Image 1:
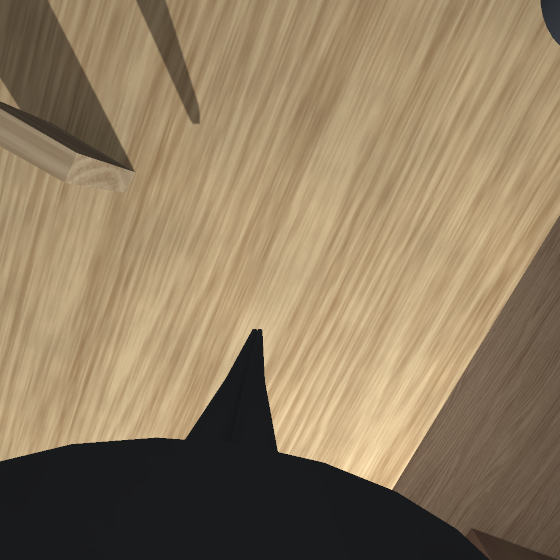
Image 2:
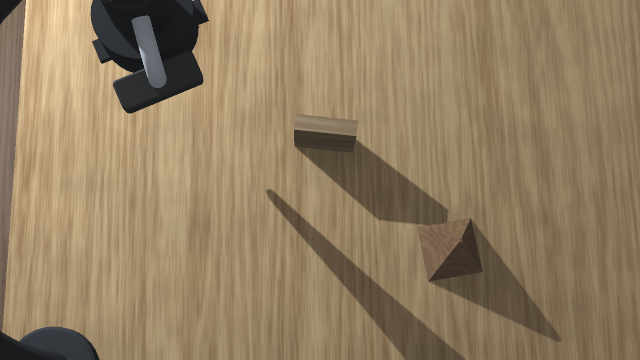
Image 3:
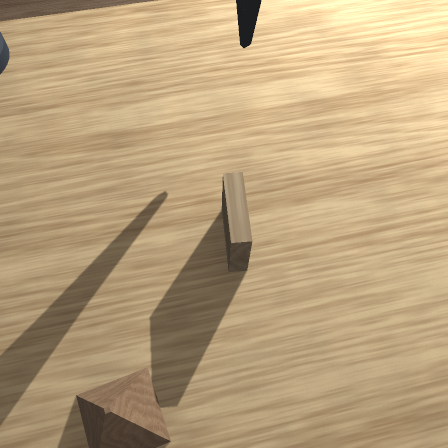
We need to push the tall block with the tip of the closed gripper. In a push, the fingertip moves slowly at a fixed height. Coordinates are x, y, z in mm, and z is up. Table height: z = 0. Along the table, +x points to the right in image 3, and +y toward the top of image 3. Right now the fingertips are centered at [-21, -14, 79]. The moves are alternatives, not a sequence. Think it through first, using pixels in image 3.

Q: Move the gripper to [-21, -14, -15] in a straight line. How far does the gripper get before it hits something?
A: Path of the gripper's tip: [245, 45] to [240, 113]
Height above the table: 79 mm to -15 mm
After 79 mm, a finger hits the table at [238, 105].
Answer: About 79 mm

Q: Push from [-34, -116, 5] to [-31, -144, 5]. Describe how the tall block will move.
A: Center of mass: [235, 223]
Path: [229, 183] to [232, 210]
Looking along the push, its line passes 2 mm left of the center of mass.
That leaves almost no lever to turn it.
Answer: It slides along with almost no turn.

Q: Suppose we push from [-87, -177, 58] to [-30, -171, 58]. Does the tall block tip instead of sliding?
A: Center of mass: [235, 223]
Path: [165, 214] to [237, 208]
The push is 58 mm up, and the edge of the base is 8 mm past the center of mass.
Tipping takes table friction over about 0.1, and most tables have more.
Answer: Yes

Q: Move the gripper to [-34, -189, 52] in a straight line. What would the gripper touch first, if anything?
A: Path of the gripper's tip: [245, 45] to [231, 231]
Height above the table: 79 mm to 52 mm
After 124 mm, a finger hits the tall block at [233, 172].
Answer: The tall block

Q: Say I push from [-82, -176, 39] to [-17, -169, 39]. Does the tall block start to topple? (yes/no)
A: Center of mass: [235, 223]
Path: [174, 223] to [251, 217]
The push is 39 mm up, and the edge of the base is 8 mm past the center of mass.
Tipping takes table friction over about 0.2, and most tables have more.
Answer: yes
